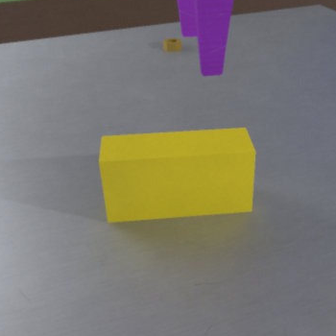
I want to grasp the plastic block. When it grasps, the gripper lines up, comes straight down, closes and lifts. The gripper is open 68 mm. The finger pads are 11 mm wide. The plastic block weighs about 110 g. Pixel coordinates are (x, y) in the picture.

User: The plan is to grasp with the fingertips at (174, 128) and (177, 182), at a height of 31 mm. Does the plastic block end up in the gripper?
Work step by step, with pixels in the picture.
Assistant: Way in: clear.
The fingers overlap it by 14 mm from their tips.
Width at the pads: 30 mm
Once gripped, the pads press on it head-on.
Weight: about 110 g
Center of mass: (177, 174), 1 mm horizontally from the middle of where it's gripped
The pads can hold that.
Answer: Yes
